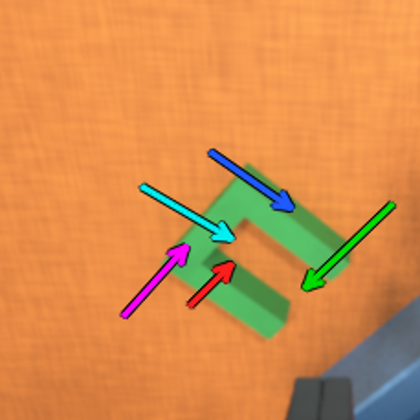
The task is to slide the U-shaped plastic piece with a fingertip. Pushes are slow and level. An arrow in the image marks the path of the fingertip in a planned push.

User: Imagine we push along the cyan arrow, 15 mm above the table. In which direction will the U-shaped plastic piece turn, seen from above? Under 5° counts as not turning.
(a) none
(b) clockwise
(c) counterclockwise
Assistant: a
